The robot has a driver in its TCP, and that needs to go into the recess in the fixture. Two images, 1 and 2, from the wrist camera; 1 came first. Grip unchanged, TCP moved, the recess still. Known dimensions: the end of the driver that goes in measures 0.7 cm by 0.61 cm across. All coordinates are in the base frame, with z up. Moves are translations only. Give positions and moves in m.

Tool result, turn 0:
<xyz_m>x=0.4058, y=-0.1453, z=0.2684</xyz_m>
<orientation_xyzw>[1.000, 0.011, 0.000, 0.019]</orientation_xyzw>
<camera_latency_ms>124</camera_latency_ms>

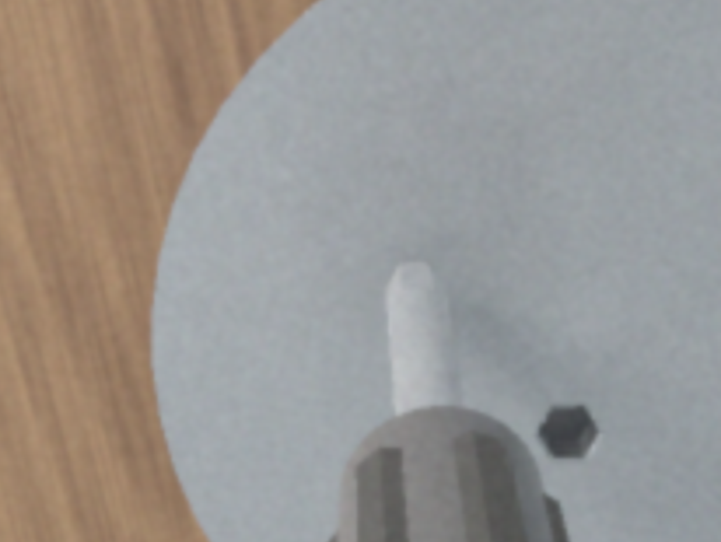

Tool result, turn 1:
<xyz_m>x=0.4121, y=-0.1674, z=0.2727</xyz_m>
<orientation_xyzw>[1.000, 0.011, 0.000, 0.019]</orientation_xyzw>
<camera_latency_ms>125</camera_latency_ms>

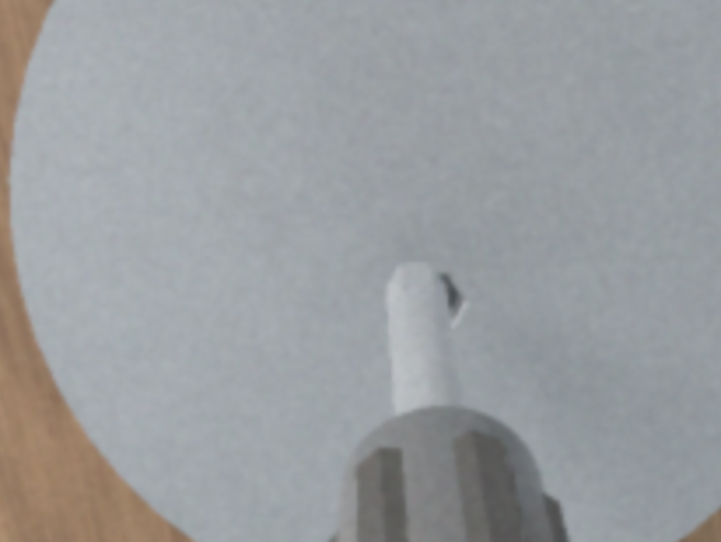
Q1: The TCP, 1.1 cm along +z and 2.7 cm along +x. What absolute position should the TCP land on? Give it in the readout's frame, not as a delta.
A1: x=0.4391, y=-0.1674, z=0.2837
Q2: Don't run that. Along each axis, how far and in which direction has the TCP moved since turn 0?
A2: x=0.0063, y=-0.0221, z=0.0043
